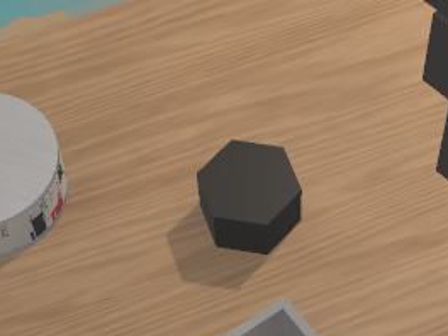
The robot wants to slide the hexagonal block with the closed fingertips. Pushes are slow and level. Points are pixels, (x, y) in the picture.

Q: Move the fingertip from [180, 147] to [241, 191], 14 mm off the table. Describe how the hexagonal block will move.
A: It slides along with almost no turn.
